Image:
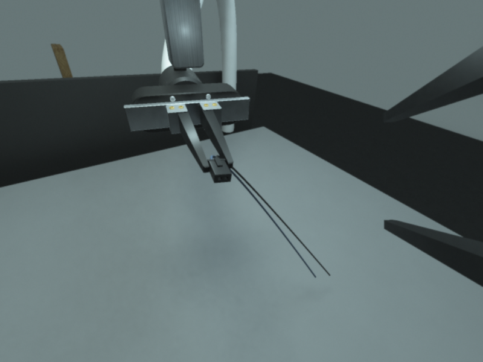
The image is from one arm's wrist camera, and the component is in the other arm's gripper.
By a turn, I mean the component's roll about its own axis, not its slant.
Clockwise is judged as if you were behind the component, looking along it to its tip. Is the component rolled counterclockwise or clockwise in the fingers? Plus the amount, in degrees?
counterclockwise, 6.9°

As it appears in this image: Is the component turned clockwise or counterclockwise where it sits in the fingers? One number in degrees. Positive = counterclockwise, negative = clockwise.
-6.9

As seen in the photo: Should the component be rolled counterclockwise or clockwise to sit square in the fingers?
counterclockwise
